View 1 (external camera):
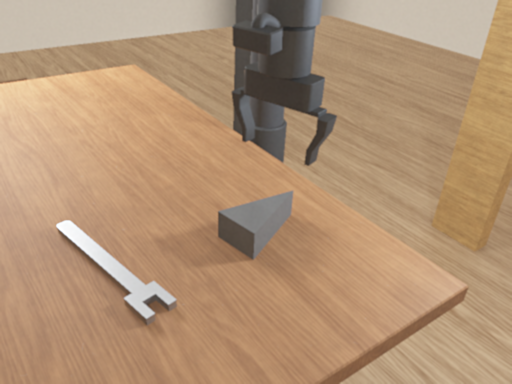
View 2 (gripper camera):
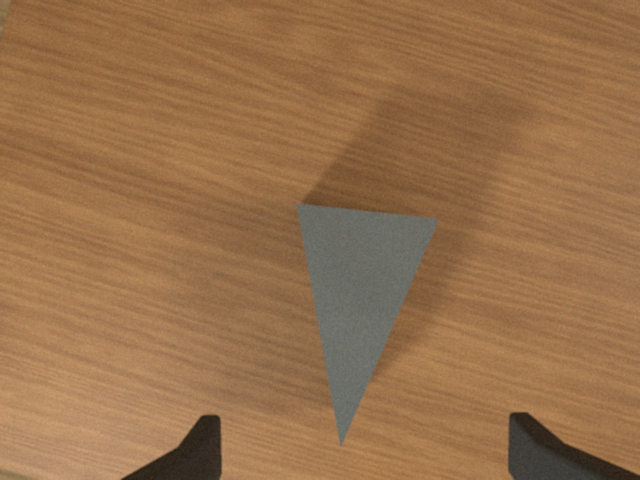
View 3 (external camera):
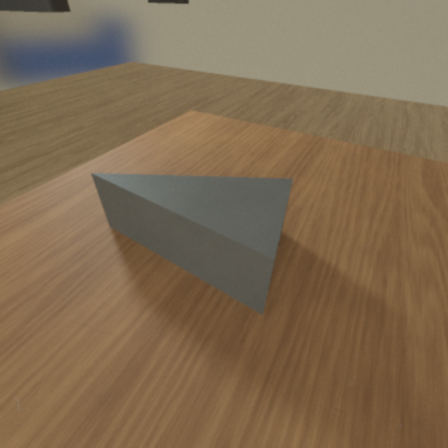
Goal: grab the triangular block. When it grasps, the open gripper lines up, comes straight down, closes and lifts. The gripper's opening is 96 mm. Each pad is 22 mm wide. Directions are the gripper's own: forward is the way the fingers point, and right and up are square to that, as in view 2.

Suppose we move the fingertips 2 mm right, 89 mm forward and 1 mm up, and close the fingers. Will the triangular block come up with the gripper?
Yes.

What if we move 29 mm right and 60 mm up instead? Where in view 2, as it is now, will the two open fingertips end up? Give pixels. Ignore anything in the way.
(306, 267) and (601, 265)

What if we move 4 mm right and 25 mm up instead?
(233, 371) and (523, 369)

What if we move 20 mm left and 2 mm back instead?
(160, 449) and (450, 446)

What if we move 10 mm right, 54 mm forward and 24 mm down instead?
(269, 436) and (481, 434)

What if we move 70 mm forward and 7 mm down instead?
(251, 387) and (450, 386)

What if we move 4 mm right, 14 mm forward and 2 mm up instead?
(240, 420) and (504, 418)

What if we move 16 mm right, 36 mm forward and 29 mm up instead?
(278, 332) and (514, 330)
